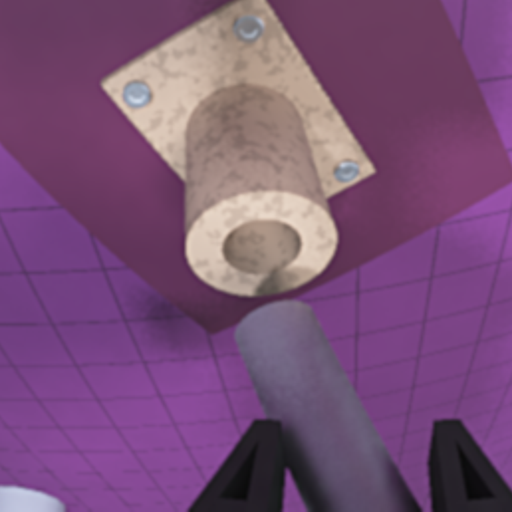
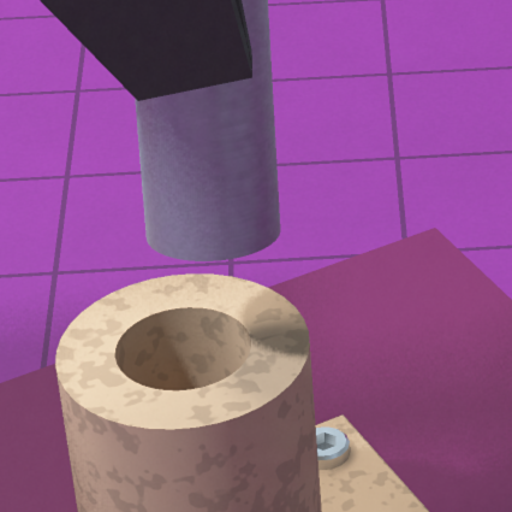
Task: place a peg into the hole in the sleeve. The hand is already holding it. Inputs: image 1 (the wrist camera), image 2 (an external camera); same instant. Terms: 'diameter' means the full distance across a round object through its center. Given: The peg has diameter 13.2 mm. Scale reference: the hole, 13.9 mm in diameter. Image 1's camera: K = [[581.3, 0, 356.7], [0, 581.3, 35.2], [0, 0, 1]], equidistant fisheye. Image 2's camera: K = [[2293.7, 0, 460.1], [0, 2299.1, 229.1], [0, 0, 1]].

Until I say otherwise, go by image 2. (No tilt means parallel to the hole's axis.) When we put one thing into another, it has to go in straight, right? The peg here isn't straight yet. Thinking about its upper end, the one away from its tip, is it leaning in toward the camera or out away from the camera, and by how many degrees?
Out away from the camera, 10 degrees.
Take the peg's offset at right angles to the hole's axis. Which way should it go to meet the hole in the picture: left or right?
Left
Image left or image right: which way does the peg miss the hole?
Image right
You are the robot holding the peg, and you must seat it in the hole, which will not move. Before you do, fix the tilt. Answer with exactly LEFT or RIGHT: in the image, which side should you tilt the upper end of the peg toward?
LEFT
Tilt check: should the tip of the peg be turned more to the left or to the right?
right
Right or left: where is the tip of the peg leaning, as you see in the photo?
left
